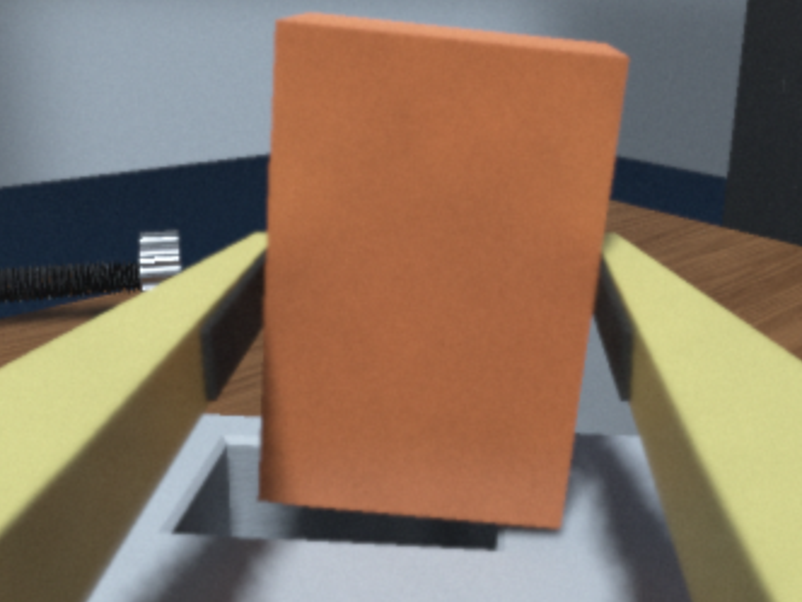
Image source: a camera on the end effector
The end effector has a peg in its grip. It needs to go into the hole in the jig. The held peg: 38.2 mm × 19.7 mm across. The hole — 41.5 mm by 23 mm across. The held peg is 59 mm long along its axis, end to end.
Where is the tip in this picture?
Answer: (415, 472)
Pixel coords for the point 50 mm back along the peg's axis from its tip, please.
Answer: (449, 108)
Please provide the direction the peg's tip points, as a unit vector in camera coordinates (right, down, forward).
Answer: [-0.10, 0.96, 0.28]
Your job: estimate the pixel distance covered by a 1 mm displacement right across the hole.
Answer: 7.3
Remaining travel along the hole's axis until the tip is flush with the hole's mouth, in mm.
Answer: 3 mm
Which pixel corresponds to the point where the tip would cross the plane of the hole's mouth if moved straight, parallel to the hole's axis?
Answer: (415, 492)
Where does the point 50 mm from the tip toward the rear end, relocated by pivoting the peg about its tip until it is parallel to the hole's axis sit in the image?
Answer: (422, 106)
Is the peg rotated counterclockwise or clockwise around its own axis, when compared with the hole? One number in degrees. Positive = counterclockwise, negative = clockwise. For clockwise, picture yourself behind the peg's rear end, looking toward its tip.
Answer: 2.0
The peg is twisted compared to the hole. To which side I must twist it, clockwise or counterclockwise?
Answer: Clockwise
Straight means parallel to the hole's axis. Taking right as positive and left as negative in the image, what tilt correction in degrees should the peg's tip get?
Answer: 3.8°
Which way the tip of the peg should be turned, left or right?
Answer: It should be turned to the right.
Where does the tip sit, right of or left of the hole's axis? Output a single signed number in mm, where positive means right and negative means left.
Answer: 9
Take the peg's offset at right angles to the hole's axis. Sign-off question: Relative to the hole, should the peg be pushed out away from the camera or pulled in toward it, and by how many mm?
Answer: Out away from the camera, 2 mm
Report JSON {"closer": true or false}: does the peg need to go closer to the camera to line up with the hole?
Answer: {"closer": false}
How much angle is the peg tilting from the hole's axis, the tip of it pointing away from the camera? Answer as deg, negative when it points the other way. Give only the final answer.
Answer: 0.7
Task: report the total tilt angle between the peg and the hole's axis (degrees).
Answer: 3.8°
